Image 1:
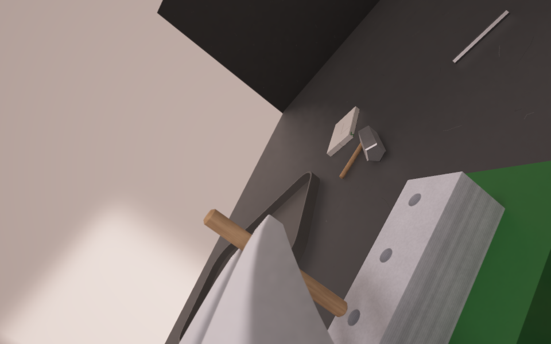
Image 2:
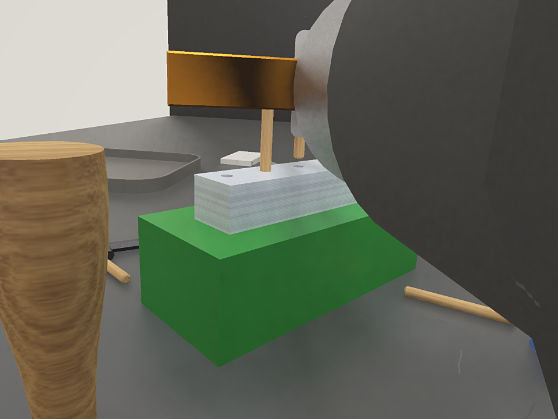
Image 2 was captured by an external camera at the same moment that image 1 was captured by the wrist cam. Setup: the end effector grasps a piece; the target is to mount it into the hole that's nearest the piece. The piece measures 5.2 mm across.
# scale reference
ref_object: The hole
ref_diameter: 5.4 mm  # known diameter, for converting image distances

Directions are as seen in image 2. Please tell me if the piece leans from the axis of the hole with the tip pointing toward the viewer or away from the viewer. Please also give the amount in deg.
0.1° toward
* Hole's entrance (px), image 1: (353, 317)
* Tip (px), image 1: (343, 310)
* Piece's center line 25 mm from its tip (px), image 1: (278, 265)
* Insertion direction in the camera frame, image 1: [0.78, 0.59, 0.18]
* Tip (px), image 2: (298, 158)
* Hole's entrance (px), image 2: (298, 166)
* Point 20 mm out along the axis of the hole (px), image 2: (300, 125)
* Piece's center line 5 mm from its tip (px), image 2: (299, 147)
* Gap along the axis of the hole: 4.1 mm
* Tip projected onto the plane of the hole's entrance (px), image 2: (298, 166)
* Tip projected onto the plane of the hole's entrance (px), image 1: (353, 317)
